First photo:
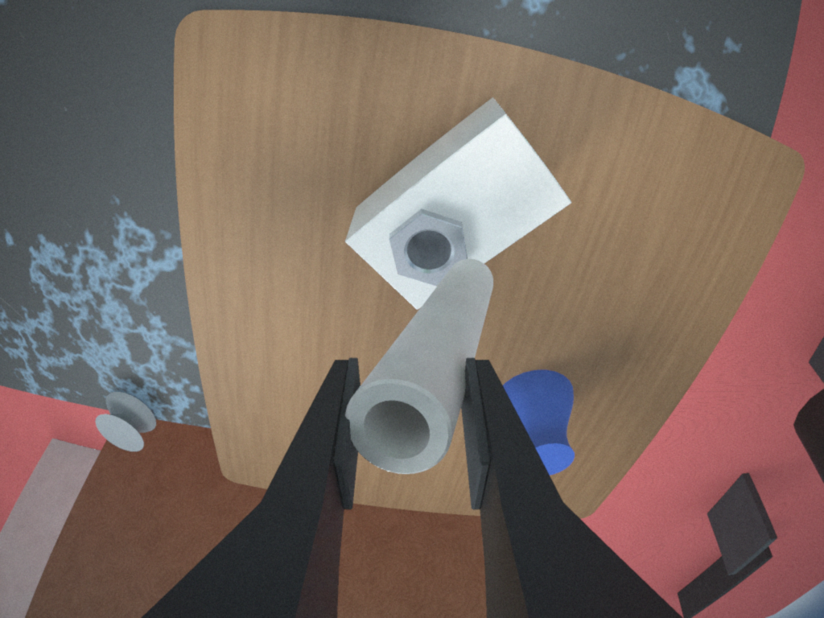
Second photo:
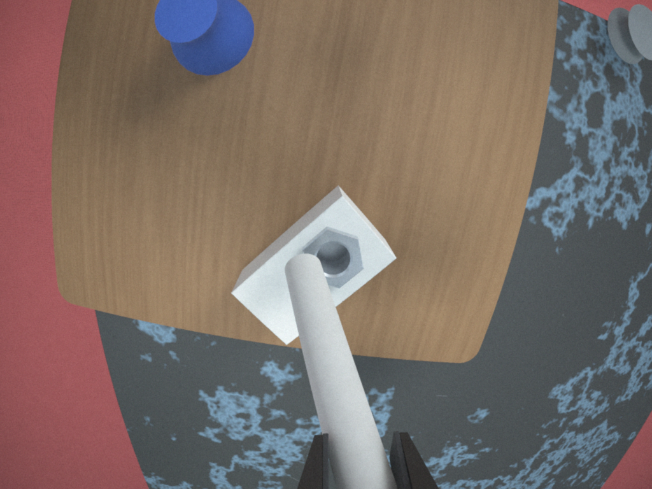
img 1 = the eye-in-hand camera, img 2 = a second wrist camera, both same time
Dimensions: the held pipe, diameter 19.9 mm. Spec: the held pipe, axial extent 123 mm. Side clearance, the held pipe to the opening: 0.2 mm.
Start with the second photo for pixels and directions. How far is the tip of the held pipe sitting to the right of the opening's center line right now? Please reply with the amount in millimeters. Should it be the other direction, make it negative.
-17.2
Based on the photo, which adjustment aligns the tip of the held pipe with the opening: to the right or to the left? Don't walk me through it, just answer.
Right
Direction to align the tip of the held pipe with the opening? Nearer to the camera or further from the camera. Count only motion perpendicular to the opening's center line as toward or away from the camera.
Further
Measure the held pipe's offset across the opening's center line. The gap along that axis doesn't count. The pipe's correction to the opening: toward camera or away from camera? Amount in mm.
Away from camera, 3.1 mm.
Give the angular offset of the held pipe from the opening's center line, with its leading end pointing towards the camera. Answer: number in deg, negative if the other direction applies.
+20
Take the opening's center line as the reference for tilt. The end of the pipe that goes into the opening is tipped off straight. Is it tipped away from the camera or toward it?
toward
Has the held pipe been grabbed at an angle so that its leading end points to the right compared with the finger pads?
No
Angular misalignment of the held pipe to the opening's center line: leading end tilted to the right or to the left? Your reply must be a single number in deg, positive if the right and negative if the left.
-11
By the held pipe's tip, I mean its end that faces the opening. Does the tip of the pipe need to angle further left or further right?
Further right
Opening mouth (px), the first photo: (429,251)
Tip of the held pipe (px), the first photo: (470,281)
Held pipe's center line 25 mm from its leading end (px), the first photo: (463,296)
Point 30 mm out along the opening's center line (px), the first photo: (429,287)
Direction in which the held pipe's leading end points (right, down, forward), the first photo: [0.22, -0.27, 0.94]
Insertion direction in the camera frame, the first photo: [0.03, -0.58, 0.81]
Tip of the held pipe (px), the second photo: (303,268)
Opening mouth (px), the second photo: (333,259)
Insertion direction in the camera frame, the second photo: [-0.03, -0.30, 0.95]
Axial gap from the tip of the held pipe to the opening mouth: 20.7 mm
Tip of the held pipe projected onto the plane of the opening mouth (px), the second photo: (304,255)
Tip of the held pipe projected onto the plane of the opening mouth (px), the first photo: (466,257)
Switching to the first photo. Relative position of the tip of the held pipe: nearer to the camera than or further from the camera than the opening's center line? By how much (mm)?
4.6 mm further
